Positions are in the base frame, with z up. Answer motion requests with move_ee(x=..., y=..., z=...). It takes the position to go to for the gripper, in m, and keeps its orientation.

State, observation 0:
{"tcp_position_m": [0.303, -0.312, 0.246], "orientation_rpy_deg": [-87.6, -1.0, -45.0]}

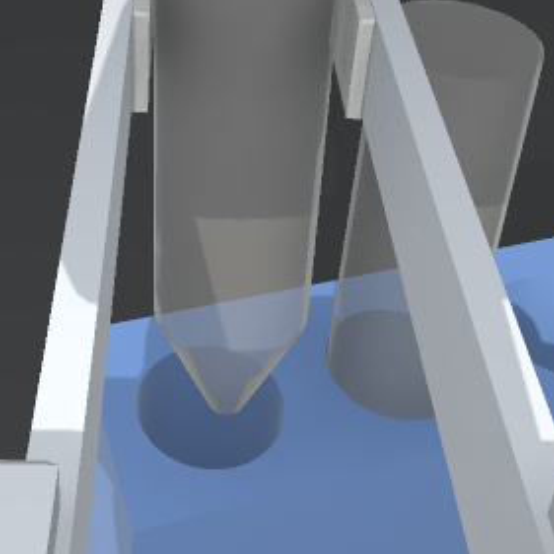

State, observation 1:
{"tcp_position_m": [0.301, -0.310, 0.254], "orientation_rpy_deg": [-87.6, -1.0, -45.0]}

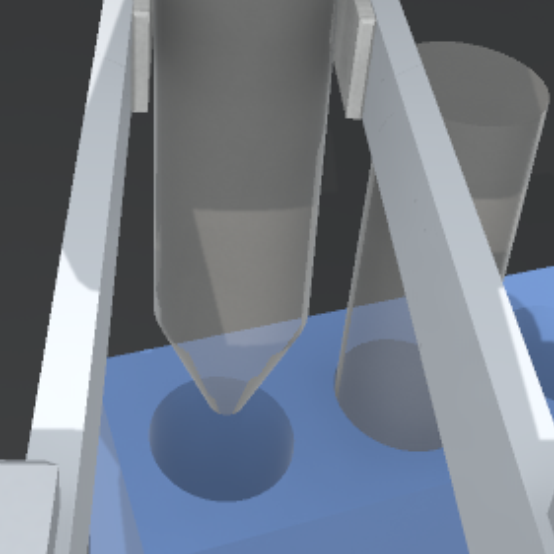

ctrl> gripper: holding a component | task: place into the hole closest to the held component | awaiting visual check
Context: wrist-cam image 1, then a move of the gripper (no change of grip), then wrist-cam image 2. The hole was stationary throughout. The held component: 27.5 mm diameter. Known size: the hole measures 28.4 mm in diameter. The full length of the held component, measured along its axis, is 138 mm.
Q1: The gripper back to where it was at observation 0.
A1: move_ee(x=0.303, y=-0.312, z=0.246)
